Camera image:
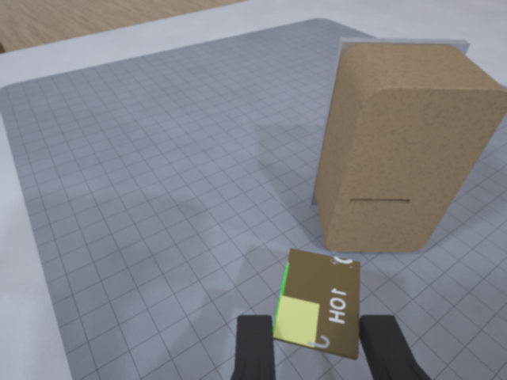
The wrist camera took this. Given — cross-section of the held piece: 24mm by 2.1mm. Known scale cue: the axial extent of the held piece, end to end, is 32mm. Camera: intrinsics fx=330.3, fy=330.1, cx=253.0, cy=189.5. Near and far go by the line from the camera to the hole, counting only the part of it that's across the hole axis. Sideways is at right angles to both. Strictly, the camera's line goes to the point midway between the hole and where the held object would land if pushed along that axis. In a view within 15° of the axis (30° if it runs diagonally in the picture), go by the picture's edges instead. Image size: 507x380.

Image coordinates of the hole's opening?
(379, 201)

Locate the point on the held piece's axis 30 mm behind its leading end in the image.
(314, 341)

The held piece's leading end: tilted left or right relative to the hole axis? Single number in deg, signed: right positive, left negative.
+13

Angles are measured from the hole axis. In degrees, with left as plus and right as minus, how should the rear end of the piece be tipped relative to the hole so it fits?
-13°

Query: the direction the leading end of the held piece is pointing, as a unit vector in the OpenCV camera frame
[0.24, -0.66, 0.71]

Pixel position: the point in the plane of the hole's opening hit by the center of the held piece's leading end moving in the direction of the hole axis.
(314, 201)

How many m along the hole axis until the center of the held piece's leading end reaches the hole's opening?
0.0265 m

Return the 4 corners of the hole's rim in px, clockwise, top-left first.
(350, 198), (410, 199), (408, 203), (349, 202)

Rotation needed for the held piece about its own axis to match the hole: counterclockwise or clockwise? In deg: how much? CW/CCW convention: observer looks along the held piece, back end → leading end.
Clockwise, 1 degree

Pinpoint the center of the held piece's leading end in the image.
(324, 256)

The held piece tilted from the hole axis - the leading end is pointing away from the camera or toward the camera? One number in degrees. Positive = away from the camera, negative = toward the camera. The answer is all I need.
+6

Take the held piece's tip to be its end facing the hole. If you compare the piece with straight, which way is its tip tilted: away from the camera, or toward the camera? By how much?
Away from the camera, 6 degrees
